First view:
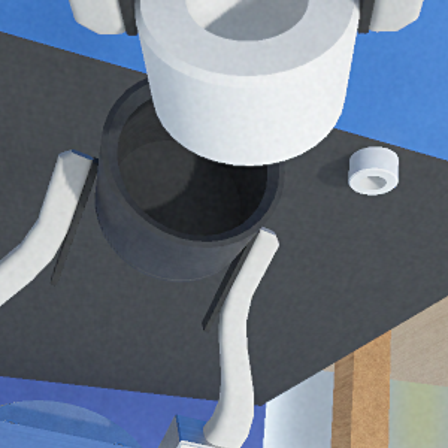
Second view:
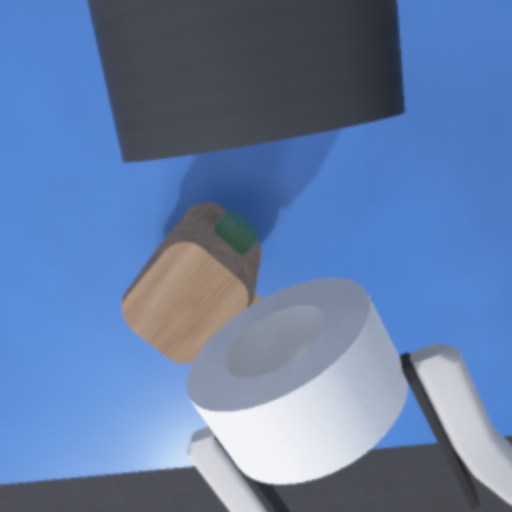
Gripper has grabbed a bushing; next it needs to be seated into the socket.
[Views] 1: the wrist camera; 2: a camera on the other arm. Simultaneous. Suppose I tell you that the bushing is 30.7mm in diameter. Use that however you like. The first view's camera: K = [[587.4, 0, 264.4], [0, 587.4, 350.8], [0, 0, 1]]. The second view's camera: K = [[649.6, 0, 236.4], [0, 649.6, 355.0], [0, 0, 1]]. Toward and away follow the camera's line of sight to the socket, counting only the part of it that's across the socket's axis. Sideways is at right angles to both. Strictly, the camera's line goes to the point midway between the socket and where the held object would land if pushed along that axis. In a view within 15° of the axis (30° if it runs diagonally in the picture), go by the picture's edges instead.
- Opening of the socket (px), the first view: [197, 158]
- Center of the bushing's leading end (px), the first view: [249, 88]
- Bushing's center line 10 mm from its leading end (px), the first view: [247, 33]
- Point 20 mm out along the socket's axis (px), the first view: [221, 104]
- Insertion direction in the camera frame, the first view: [-0.32, 0.16, 0.94]
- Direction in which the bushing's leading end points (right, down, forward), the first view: [-0.01, 0.38, 0.93]
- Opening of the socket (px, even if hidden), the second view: [261, 136]
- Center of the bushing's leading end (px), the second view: [273, 339]
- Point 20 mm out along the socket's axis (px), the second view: [282, 277]
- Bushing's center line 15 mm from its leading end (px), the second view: [316, 411]
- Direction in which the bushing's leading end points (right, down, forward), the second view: [-0.49, -0.75, -0.45]
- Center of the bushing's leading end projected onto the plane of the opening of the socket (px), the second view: [242, 140]
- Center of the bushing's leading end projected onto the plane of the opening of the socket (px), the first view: [208, 169]

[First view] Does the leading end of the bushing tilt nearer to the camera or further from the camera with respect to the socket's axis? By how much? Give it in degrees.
Nearer, 6 degrees

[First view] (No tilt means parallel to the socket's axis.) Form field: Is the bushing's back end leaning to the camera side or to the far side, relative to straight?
The back end leans 6° to the far side.
